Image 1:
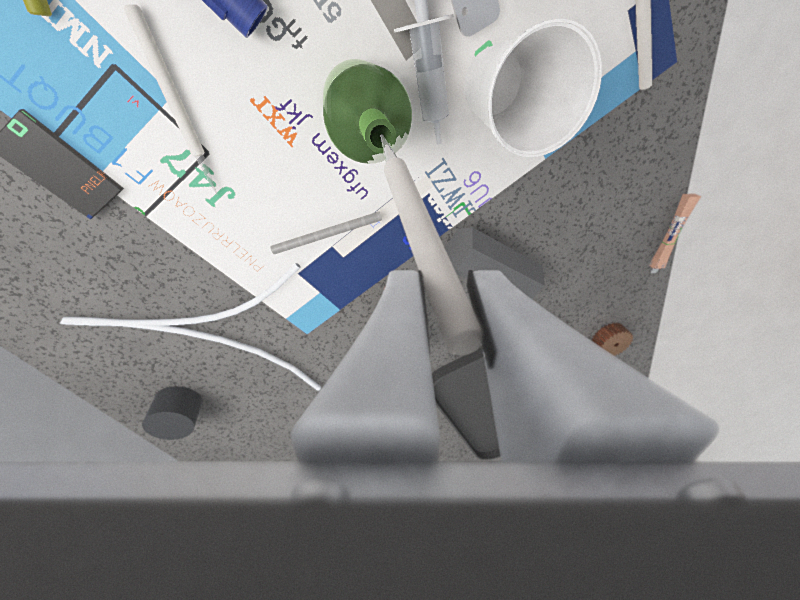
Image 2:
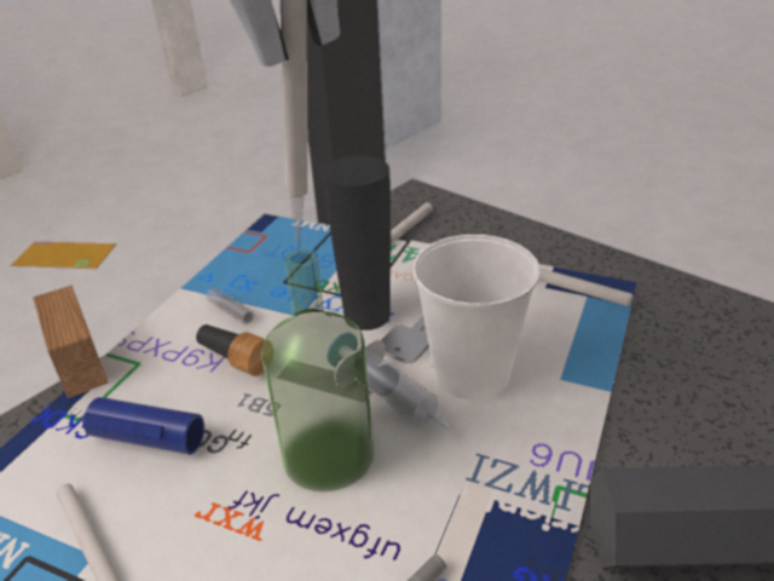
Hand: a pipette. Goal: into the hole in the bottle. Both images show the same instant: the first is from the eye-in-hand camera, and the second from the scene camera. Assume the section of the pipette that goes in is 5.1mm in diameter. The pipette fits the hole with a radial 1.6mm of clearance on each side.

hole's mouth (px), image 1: (380, 136)
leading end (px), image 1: (381, 135)
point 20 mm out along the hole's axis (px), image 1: (388, 148)
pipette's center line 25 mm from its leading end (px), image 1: (394, 166)
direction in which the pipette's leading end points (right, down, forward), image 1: [-0.20, -0.72, 0.66]
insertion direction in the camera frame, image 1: [-0.18, -0.59, 0.79]
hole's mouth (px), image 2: (301, 258)
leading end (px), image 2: (298, 247)
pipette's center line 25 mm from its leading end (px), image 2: (297, 194)
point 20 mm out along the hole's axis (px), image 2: (294, 212)
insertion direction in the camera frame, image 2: [0.04, 0.81, 0.58]
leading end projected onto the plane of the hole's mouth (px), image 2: (299, 256)
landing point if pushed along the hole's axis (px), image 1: (380, 133)
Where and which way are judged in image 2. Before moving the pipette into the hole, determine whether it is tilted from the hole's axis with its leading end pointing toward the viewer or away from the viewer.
away
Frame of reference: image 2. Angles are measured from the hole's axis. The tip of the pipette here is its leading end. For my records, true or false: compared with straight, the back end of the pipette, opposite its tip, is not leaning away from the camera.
True
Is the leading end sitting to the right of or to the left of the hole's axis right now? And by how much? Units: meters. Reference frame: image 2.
0.0005 m left
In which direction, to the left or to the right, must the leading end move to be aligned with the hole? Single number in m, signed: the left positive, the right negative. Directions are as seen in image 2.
-0.0005
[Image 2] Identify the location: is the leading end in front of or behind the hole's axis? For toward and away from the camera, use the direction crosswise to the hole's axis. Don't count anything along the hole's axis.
behind
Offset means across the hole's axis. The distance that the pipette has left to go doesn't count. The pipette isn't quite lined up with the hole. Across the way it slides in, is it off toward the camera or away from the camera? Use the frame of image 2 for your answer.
away
